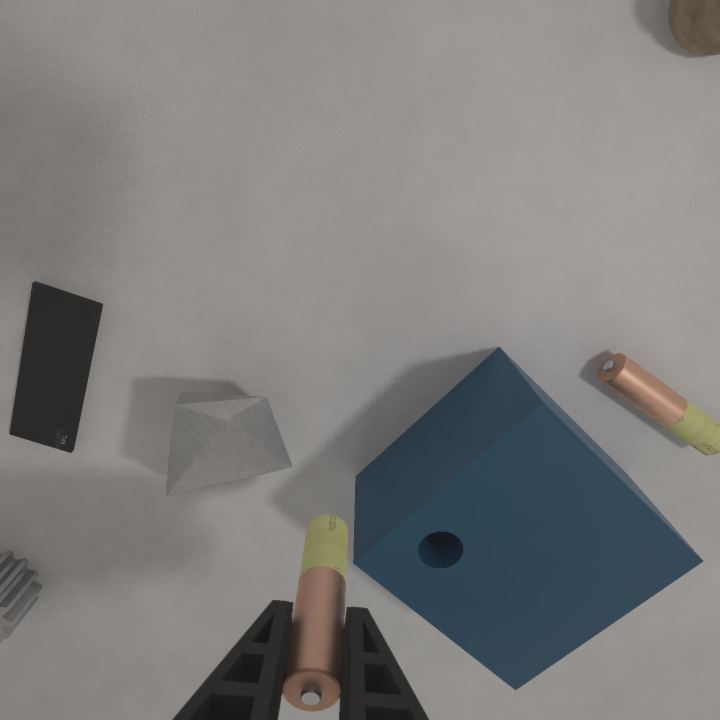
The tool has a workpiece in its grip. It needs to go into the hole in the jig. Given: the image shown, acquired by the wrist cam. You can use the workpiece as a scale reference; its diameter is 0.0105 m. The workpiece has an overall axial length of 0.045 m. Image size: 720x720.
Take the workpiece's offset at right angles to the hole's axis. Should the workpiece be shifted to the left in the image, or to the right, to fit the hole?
It should be shifted to the right.
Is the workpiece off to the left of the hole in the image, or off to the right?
It's off to the left.
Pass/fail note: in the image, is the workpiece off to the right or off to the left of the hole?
Off to the left
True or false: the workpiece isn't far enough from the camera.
True
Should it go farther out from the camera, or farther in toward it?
Farther out from the camera, 7.9 mm.
